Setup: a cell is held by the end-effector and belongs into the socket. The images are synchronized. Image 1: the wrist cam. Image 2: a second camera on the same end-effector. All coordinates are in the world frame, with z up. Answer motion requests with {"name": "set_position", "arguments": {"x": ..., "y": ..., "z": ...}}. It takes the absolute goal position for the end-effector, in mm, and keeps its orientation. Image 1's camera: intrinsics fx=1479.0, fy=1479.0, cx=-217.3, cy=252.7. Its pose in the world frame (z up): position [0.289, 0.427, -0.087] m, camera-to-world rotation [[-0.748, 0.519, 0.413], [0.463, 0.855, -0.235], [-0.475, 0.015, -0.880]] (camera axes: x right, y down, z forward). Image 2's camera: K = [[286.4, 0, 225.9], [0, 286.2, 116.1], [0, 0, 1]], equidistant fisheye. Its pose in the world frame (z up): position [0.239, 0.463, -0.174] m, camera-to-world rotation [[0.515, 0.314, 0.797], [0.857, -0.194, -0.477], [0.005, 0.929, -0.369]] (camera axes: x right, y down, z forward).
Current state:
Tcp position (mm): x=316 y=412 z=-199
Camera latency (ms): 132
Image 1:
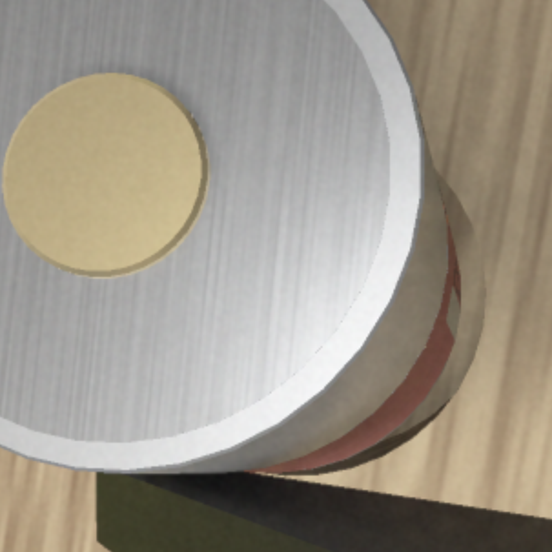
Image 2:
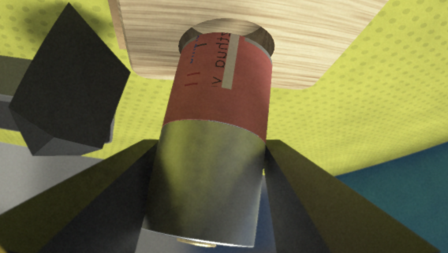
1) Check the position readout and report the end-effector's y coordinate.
412
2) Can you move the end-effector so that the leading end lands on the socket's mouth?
{"name": "set_position", "arguments": {"x": 316, "y": 412, "z": -204}}
